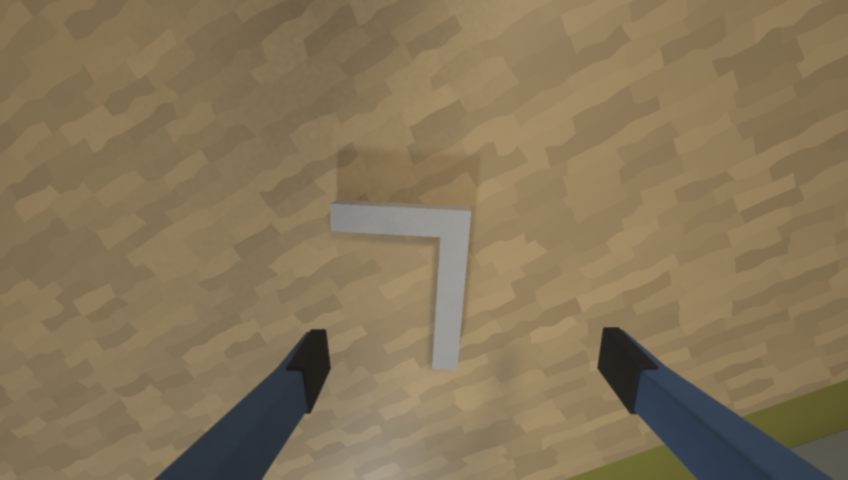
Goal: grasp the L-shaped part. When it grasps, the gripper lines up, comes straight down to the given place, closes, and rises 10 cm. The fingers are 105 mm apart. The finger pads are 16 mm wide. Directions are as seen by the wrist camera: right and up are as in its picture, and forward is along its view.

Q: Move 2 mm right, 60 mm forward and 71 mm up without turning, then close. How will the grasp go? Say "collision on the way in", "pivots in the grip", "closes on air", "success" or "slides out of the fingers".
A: collision on the way in

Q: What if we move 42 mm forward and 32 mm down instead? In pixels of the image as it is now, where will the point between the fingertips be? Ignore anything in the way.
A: [453, 383]

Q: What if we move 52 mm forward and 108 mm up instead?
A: [451, 118]

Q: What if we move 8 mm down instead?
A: [463, 368]

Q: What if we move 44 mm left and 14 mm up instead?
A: [350, 313]

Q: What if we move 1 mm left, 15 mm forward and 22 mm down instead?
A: [455, 389]

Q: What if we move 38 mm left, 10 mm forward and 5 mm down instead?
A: [368, 352]

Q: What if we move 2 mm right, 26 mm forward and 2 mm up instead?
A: [461, 326]

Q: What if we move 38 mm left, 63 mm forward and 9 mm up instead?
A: [383, 297]
